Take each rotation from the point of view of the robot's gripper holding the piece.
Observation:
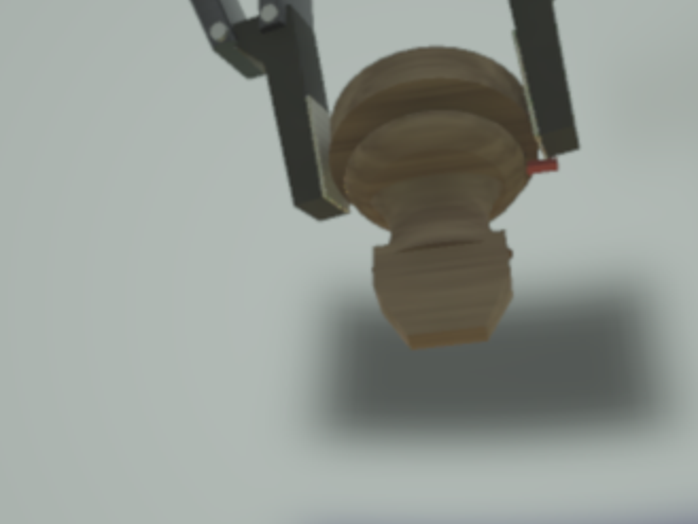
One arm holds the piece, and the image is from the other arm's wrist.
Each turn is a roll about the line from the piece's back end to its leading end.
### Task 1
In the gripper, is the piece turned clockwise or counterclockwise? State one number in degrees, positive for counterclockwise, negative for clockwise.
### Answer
11
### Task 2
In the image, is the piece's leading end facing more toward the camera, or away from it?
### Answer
Toward
